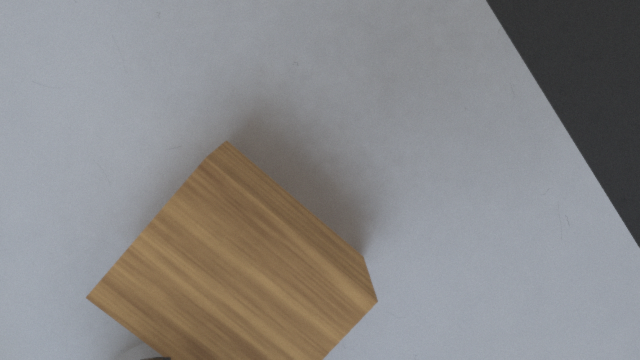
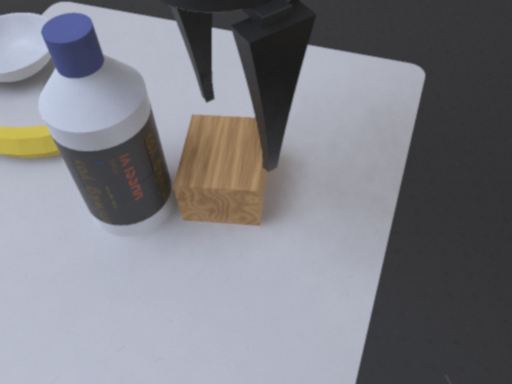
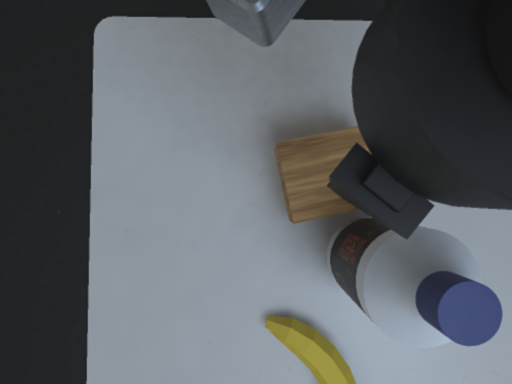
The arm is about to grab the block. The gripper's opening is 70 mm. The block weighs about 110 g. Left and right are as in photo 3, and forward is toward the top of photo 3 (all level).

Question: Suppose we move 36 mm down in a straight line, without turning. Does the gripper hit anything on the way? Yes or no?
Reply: No
